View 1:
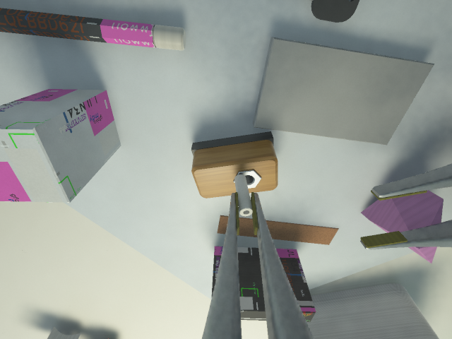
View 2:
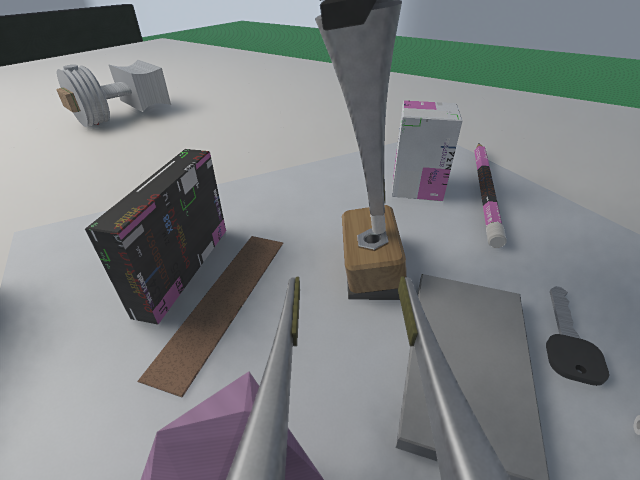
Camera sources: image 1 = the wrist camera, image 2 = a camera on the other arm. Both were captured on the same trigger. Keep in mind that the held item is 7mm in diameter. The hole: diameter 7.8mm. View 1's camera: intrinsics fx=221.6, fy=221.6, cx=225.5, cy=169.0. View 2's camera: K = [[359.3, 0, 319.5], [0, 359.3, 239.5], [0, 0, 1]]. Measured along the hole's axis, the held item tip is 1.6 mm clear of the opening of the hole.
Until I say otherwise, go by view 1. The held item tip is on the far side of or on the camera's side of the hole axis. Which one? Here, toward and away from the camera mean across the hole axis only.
Camera's side
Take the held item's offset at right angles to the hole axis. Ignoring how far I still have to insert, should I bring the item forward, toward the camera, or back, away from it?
I should bring it back.
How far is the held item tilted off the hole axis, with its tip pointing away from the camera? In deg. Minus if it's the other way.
0.2
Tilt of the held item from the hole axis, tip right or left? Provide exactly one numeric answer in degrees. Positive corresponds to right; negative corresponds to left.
-3.5
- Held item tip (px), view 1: [240, 178]
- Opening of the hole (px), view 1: [247, 180]
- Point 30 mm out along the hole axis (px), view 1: [253, 222]
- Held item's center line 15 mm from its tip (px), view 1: [243, 197]
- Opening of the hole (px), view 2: [372, 238]
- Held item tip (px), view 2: [378, 229]
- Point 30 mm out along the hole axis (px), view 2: [366, 187]
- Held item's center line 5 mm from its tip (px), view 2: [378, 222]
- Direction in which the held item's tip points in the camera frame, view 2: [0.18, 0.74, 0.65]
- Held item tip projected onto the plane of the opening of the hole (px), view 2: [379, 231]
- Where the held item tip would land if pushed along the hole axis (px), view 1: [239, 176]
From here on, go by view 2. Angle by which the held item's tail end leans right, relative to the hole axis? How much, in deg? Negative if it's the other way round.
0.2
